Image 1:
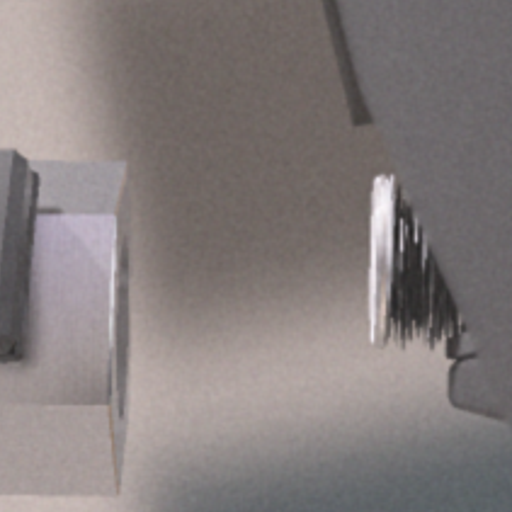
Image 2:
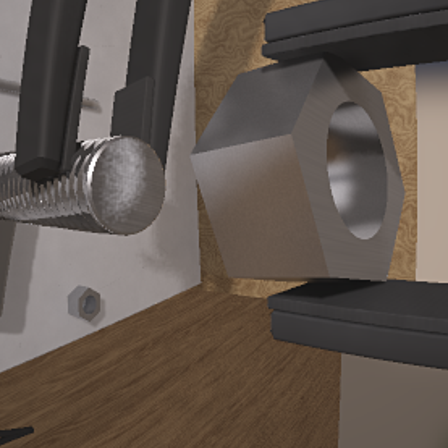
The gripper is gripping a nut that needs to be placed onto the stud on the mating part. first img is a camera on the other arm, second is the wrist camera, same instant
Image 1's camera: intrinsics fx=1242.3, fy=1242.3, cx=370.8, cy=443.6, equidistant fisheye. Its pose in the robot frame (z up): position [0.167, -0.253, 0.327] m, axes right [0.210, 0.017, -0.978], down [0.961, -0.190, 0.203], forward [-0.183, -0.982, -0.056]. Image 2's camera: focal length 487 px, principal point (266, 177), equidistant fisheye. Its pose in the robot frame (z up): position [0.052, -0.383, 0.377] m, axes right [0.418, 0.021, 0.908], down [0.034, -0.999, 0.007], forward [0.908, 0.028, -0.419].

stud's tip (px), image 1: (373, 263)
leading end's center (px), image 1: (123, 326)
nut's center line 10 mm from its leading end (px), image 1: (32, 325)
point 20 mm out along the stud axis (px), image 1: (192, 261)
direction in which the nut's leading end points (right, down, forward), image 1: [0.99, 0.02, 0.14]
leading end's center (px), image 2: (267, 183)
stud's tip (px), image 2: (130, 185)
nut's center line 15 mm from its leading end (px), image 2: (348, 171)
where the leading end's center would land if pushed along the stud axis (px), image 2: (160, 184)
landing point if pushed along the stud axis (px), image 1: (373, 328)

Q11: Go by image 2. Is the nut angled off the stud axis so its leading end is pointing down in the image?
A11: yes

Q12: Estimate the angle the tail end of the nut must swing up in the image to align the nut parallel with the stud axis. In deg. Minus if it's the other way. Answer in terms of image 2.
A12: -6

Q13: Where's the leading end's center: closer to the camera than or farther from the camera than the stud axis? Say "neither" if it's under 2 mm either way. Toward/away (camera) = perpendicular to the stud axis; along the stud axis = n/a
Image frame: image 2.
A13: farther

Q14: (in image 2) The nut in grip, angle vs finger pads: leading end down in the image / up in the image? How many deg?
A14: down, 6°

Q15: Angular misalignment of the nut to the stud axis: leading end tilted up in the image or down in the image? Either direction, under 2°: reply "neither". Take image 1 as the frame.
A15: neither
